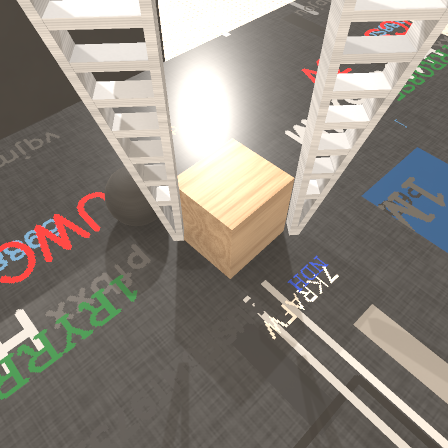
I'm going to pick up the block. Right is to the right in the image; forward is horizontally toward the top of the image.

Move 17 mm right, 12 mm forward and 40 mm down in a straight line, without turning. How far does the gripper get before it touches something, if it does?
About 23 mm
